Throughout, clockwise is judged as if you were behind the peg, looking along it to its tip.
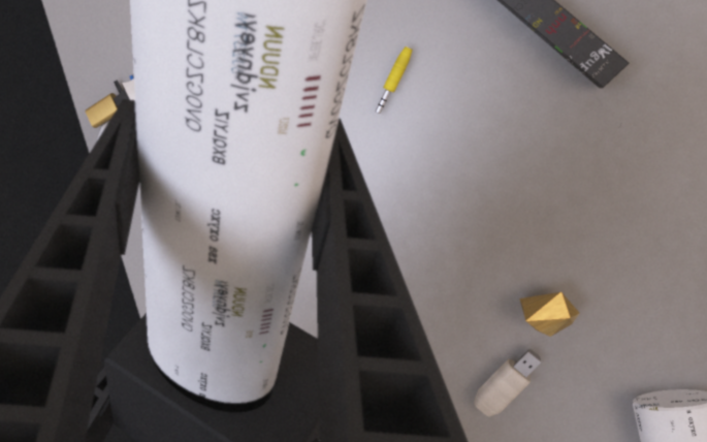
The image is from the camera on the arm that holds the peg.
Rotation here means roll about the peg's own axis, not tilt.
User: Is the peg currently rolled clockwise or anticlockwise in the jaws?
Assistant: clockwise
